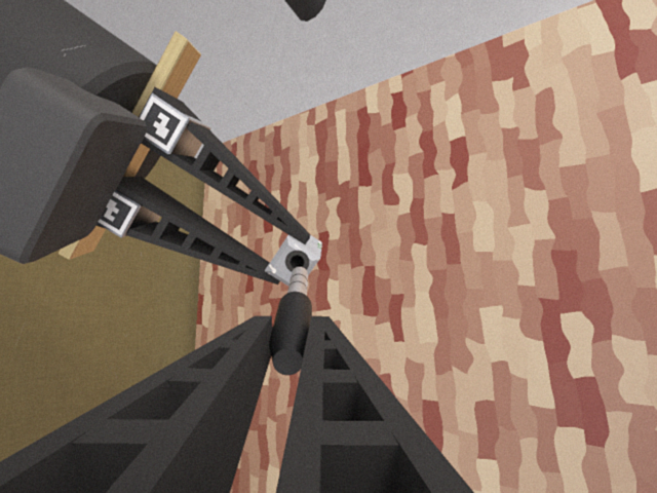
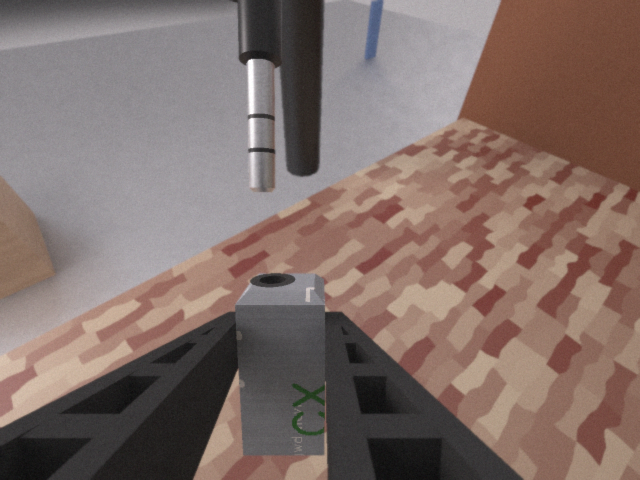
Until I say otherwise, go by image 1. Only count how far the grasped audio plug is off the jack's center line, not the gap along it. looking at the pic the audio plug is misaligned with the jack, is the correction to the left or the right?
to the left

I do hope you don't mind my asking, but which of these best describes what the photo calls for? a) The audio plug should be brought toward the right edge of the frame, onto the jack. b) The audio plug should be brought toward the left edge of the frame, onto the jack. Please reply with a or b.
b

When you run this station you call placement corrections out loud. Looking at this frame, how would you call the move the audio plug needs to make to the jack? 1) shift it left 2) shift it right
1

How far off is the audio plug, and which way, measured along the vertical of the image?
0.6 mm toward the top

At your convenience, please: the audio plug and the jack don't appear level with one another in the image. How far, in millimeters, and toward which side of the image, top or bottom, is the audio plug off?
Toward the top, 0.6 mm

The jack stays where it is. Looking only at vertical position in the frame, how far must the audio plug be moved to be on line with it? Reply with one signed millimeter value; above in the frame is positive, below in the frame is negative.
-0.6 mm

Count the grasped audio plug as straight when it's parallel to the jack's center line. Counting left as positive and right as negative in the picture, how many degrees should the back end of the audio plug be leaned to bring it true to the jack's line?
3°

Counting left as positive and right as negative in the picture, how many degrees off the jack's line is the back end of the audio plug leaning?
-3°

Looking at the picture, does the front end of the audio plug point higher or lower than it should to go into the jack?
higher

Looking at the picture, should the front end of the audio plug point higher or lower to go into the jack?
lower

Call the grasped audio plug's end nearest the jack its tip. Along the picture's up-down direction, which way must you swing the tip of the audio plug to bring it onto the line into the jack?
Downward
